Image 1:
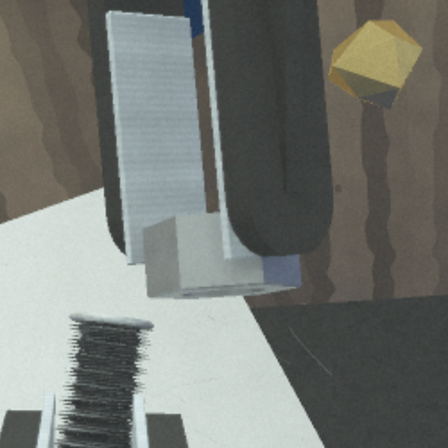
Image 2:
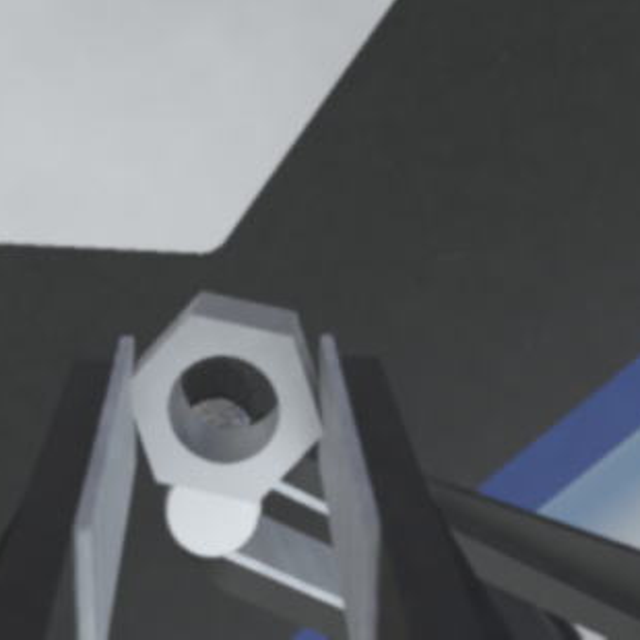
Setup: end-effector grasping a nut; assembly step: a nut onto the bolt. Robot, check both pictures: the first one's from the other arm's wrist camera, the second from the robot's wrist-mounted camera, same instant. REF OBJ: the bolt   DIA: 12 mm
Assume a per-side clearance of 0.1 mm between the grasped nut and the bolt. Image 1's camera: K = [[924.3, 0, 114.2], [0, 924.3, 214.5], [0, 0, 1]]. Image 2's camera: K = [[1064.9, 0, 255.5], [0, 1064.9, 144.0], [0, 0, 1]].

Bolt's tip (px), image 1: (112, 317)
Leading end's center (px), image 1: (223, 292)
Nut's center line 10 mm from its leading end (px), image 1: (218, 224)
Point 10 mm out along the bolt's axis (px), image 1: (120, 244)
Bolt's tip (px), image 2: (212, 510)
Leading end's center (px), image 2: (232, 378)
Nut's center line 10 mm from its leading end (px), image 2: (223, 409)
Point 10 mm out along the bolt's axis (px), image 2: (211, 537)
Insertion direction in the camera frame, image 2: [-0.03, 0.03, 1.00]
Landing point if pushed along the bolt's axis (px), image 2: (231, 369)
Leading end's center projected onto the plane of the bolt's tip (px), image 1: (219, 333)
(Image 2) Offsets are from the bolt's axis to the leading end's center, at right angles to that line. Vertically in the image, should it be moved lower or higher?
Lower
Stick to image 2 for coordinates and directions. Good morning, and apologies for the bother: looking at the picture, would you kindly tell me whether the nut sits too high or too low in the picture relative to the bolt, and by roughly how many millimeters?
Too high, by 17.1 mm
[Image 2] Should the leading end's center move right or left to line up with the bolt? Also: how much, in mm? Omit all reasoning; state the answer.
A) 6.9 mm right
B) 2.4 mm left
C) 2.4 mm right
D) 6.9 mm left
B
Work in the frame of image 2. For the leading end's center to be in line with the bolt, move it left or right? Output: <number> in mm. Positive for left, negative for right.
2.4
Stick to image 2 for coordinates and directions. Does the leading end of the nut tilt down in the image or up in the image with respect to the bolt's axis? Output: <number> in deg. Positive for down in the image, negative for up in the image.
-8
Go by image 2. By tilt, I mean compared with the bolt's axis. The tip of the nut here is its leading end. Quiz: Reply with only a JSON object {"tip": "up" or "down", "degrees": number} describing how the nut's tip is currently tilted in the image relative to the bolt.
{"tip": "up", "degrees": 8}
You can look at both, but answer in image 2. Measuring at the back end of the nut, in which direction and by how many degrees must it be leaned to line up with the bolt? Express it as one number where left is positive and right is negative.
-6°
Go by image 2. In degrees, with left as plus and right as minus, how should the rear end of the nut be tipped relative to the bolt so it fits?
-6°
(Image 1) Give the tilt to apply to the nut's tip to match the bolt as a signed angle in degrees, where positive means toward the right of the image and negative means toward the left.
-10°
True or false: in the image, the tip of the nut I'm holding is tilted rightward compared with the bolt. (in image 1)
True
